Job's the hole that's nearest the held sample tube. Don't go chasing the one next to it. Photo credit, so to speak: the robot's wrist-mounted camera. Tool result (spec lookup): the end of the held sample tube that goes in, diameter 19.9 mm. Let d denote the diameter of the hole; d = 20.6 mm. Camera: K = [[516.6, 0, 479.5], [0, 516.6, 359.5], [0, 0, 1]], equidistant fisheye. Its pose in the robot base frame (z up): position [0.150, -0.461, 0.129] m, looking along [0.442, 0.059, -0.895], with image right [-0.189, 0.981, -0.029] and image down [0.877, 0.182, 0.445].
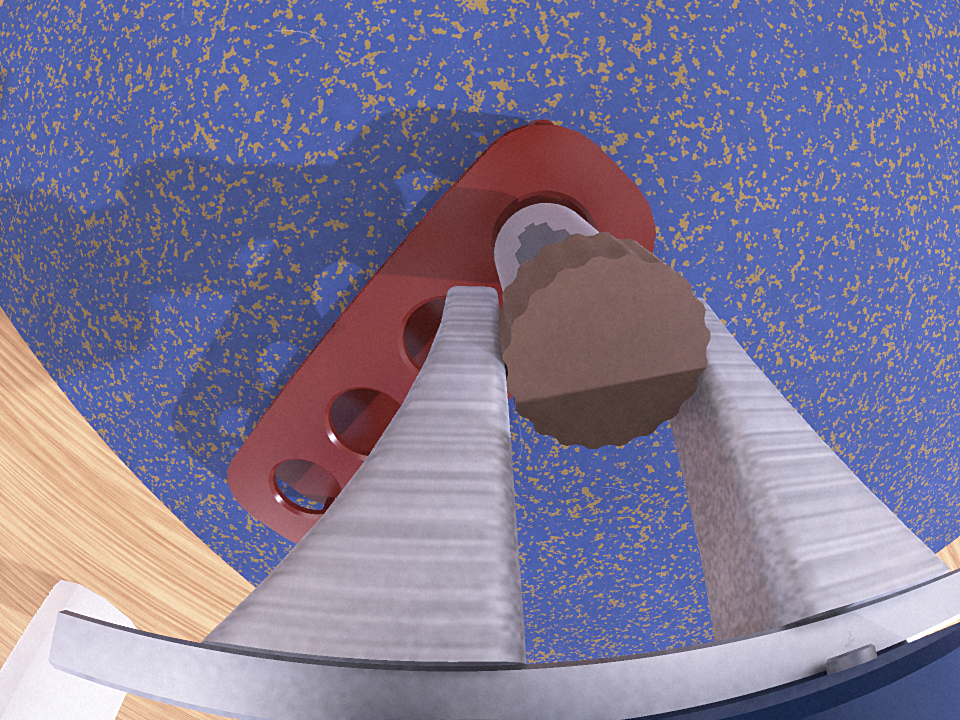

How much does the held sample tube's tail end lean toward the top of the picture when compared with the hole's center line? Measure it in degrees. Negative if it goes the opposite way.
0
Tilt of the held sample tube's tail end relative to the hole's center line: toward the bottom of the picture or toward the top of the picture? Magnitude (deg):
0°
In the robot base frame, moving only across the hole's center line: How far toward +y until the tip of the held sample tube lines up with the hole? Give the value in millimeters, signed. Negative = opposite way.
0.8
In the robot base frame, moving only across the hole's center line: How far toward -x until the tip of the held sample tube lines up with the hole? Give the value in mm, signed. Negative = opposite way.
0.1
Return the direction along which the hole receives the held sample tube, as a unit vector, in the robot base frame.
[0.00, 0.00, -1.00]
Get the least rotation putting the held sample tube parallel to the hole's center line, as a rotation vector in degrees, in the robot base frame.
[5, 0, 0]
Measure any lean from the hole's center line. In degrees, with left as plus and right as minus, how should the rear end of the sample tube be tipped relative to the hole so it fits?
+5°
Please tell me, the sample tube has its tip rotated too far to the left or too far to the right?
Too far to the left.
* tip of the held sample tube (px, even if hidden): [544, 251]
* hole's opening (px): [545, 244]
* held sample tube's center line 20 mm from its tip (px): [565, 284]
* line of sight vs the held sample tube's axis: 18°
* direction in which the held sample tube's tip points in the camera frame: [-0.05, -0.45, 0.89]
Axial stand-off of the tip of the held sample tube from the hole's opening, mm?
Unclear when looking along the axis: probably 0 to 12 mm. A look from the side would help.
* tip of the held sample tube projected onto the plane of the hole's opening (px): [541, 243]
